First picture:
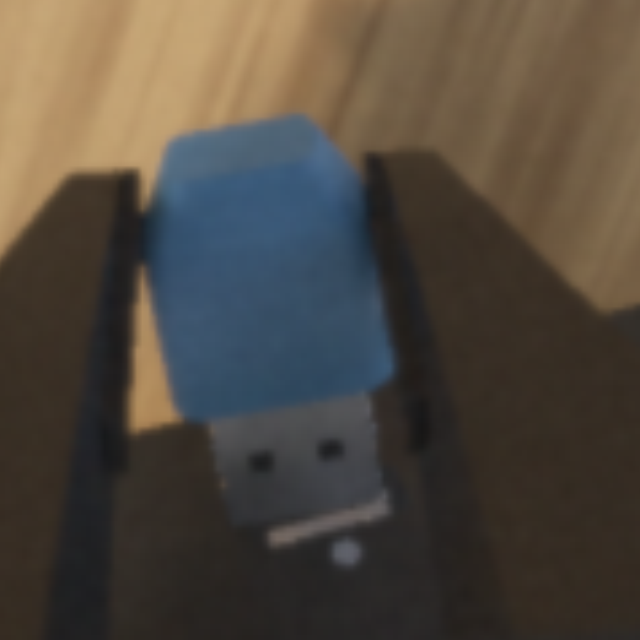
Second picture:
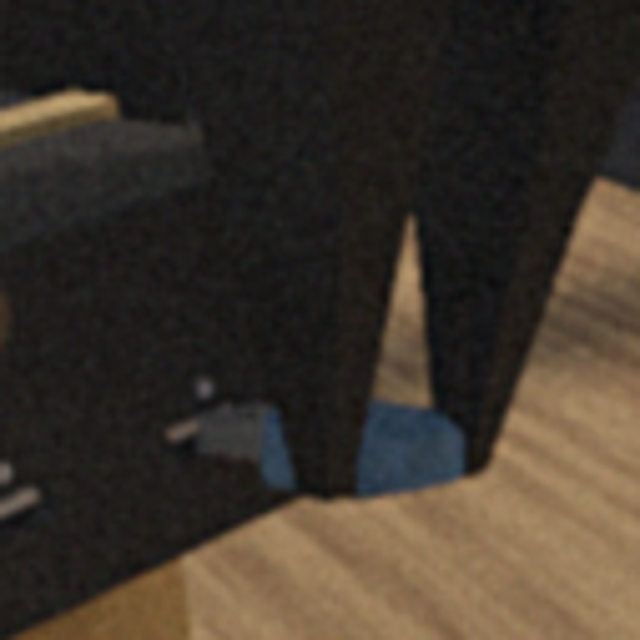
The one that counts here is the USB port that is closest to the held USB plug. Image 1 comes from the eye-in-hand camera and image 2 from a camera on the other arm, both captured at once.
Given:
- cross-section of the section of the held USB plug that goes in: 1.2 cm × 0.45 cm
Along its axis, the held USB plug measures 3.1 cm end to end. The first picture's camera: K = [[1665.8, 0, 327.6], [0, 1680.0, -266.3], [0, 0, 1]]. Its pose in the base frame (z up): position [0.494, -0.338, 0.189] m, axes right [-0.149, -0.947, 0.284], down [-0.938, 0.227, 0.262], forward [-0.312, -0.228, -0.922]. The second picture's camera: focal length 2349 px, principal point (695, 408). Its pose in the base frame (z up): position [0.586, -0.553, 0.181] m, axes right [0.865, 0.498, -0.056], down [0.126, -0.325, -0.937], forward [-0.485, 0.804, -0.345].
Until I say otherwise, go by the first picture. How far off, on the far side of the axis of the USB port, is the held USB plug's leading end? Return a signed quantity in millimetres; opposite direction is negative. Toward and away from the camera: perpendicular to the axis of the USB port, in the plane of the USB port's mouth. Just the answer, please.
-0.6
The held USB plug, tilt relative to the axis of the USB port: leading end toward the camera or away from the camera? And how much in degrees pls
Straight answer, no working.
1° away
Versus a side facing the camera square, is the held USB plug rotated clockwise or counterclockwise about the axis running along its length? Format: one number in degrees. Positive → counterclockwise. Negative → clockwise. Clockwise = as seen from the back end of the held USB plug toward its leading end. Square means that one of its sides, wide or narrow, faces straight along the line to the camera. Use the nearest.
-5
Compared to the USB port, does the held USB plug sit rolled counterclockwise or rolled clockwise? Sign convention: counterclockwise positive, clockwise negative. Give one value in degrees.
-12
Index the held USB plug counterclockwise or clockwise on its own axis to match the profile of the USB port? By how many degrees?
12° counterclockwise
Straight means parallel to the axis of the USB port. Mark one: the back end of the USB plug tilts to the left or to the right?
left
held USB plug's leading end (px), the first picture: (305, 494)
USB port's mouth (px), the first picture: (326, 505)
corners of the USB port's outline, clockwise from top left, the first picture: (239, 503), (392, 462), (413, 507), (255, 551)
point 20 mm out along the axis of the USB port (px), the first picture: (309, 284)
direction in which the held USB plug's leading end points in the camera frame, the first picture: [0.15, 0.94, 0.32]
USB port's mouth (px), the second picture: (208, 430)
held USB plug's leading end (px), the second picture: (228, 426)
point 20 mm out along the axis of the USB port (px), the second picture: (328, 457)
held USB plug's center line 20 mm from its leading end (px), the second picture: (358, 448)
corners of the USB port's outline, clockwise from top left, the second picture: (166, 426), (243, 393), (248, 433), (172, 467)
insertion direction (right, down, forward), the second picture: [-0.82, -0.16, 0.56]
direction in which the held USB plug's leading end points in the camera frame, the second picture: [-0.87, -0.12, 0.49]
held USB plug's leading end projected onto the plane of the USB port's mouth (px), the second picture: (217, 424)
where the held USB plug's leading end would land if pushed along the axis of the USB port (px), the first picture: (307, 512)
